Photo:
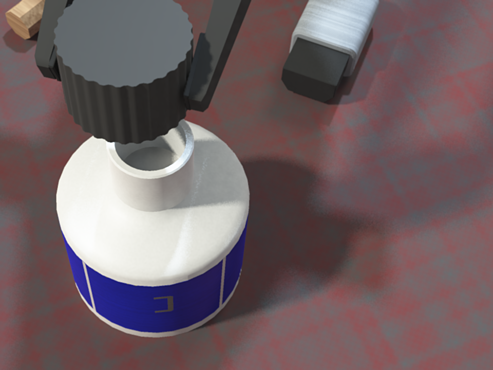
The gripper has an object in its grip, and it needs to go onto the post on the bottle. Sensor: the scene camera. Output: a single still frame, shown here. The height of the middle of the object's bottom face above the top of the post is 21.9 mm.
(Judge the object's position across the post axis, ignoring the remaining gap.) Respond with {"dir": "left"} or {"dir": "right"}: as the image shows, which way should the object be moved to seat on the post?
{"dir": "right"}
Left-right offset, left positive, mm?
4.2 mm
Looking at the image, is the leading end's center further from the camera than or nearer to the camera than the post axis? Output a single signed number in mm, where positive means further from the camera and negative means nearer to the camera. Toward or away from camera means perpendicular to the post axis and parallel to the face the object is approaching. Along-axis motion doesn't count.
-1.2
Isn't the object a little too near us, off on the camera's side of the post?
Yes
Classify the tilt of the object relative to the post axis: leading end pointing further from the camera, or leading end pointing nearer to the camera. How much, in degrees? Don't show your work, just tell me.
nearer, 1 degree
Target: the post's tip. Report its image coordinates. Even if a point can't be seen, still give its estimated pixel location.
(150,140)
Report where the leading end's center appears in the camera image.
(129,93)
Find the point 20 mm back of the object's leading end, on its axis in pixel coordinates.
(124,33)
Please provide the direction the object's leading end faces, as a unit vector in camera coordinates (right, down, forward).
[-0.06, 0.55, 0.84]
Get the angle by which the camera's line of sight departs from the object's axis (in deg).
39 degrees
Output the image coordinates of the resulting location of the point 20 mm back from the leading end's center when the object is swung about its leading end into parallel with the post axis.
(123,35)
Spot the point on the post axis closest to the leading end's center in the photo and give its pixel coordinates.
(146,87)
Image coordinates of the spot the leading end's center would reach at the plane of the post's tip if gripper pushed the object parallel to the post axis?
(134,145)
